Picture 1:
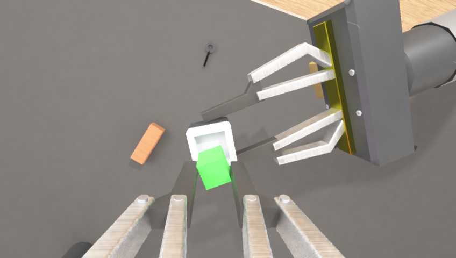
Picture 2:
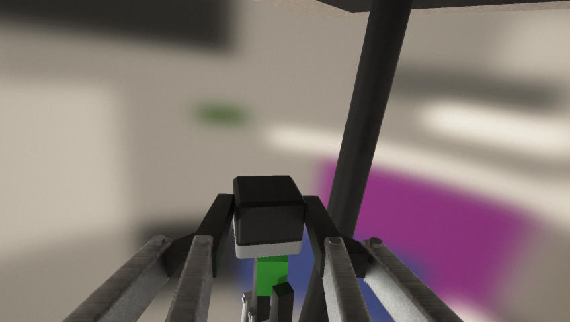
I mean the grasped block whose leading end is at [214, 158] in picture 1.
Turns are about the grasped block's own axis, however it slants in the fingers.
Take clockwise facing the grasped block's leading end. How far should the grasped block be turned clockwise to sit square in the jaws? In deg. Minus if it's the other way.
-22
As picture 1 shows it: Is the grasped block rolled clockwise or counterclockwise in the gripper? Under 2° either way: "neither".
counterclockwise
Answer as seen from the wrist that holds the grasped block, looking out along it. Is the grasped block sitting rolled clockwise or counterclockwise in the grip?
counterclockwise
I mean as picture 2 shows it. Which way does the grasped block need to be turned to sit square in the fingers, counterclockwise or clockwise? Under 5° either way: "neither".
counterclockwise
